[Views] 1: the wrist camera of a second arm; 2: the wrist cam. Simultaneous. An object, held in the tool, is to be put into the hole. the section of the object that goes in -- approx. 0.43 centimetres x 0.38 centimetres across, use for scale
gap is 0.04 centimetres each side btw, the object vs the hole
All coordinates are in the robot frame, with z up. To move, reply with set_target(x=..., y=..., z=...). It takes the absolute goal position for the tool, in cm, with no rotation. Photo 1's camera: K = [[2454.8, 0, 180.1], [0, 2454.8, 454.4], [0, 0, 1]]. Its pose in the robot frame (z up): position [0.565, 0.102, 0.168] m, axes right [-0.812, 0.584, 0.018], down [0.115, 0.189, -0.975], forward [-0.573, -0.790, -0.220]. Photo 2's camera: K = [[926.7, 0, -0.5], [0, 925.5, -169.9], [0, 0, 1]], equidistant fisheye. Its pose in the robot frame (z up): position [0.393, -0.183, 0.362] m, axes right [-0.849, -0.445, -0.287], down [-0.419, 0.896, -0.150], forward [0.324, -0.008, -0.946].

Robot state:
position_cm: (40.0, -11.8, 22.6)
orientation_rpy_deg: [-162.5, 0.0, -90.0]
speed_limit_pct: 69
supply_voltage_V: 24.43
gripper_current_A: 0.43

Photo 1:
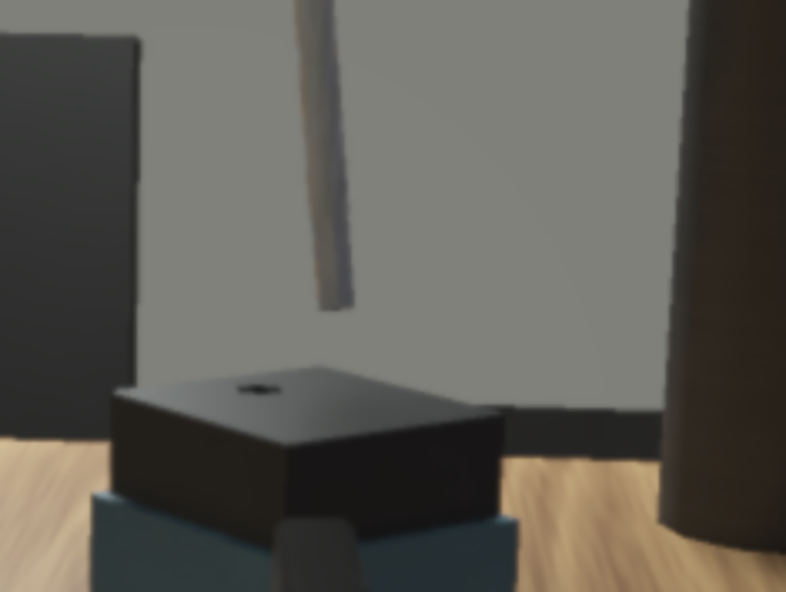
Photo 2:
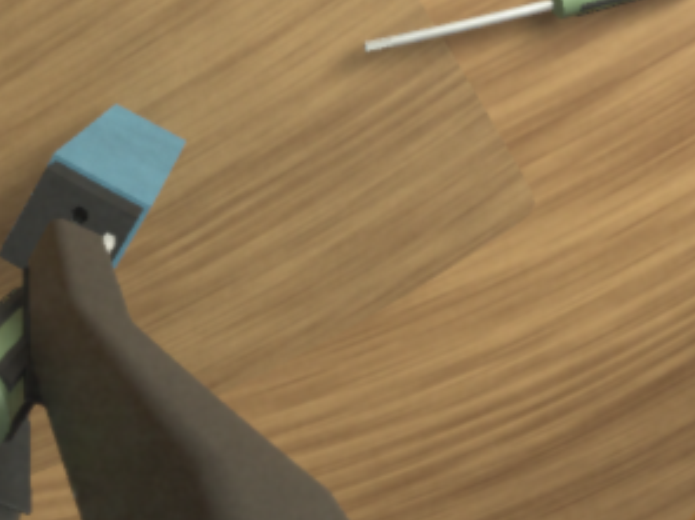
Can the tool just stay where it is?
set_target(x=40.0, y=-11.8, z=22.6)
